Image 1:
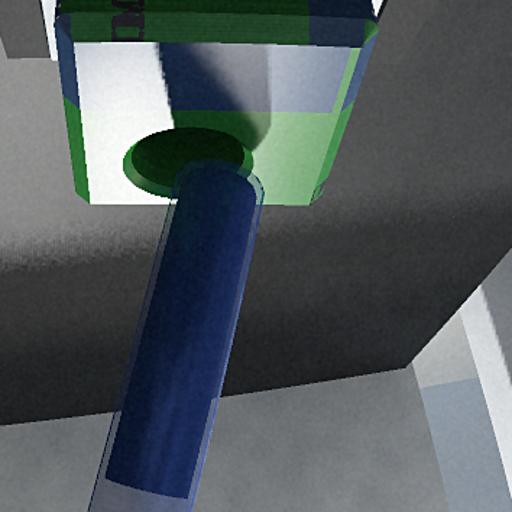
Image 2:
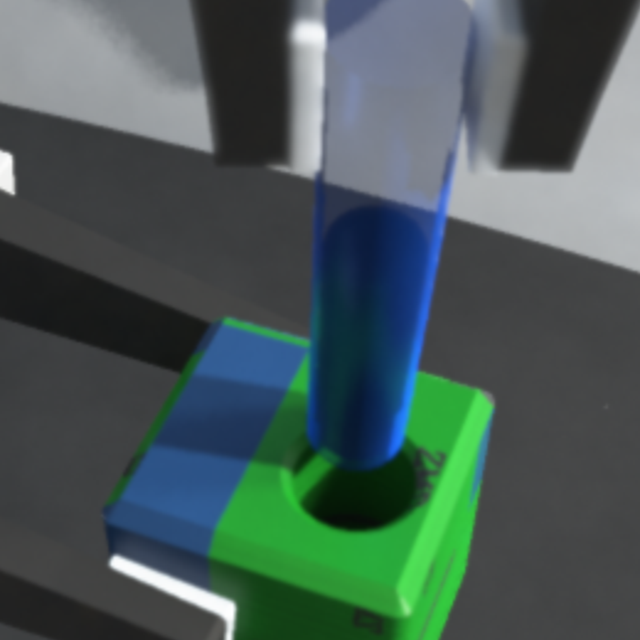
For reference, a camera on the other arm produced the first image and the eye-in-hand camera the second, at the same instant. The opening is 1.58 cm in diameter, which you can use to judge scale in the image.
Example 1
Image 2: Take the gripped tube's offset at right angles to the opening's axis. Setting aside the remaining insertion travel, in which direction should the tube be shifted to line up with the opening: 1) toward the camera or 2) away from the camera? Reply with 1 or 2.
1
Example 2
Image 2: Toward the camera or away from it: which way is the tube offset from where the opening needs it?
Away
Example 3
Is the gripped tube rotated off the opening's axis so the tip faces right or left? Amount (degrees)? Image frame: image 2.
left, 1 degree
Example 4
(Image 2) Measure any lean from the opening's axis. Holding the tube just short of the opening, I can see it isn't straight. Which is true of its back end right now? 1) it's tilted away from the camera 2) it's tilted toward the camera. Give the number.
2
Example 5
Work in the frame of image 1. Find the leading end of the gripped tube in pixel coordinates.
(221, 179)
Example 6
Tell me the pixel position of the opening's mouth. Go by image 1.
(188, 165)
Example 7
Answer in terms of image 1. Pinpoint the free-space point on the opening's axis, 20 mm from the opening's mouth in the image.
(191, 298)
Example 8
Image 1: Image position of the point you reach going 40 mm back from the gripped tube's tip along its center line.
(149, 472)
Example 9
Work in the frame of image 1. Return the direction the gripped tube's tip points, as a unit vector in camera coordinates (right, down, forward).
[0.25, -0.91, 0.33]
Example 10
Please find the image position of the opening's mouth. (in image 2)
(354, 473)
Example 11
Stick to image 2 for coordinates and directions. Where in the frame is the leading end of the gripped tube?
(355, 428)
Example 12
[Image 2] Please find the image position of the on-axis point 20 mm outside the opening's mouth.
(360, 365)
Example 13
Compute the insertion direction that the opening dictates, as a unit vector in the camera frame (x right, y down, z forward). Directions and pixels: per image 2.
[0.02, 0.59, 0.81]
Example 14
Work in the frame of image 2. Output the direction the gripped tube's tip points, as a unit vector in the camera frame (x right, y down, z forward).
[0.02, 0.36, 0.93]
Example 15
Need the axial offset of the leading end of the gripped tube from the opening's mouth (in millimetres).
3 mm
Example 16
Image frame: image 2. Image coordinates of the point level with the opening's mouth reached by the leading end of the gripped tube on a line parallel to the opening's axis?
(354, 444)
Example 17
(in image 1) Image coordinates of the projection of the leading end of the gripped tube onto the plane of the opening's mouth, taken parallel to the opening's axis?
(220, 159)
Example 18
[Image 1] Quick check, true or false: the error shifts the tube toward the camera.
True
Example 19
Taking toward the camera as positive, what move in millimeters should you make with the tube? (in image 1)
-1 mm
